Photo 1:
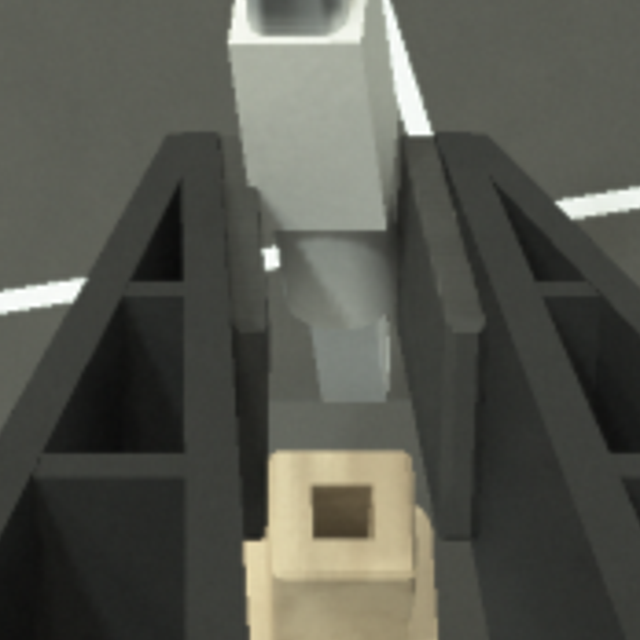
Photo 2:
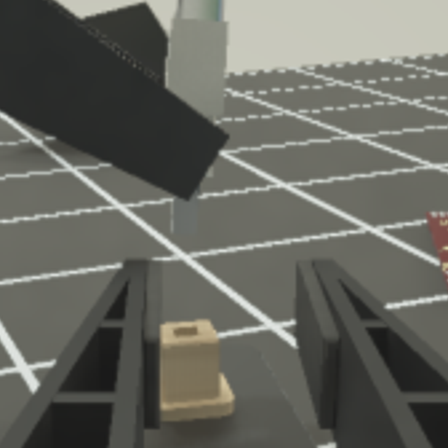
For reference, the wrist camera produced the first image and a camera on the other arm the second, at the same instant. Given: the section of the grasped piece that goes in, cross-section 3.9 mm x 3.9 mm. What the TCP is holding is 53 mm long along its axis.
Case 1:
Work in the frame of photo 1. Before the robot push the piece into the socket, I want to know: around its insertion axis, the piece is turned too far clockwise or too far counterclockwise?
Too far clockwise
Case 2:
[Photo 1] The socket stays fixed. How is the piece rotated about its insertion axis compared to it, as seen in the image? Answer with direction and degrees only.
clockwise 7 degrees
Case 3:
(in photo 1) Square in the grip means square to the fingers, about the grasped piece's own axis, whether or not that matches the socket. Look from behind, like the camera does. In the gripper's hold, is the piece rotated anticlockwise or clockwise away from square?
It's rotated clockwise by 7 degrees.
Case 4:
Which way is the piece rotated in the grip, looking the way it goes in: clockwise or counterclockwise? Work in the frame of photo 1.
clockwise
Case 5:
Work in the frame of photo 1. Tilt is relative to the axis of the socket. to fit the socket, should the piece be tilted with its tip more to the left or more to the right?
left
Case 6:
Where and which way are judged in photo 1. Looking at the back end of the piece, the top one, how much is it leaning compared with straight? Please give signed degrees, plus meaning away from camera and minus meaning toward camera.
+7°
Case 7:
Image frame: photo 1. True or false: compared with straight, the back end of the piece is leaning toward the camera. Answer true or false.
false
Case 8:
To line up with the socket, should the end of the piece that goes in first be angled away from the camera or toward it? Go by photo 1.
away
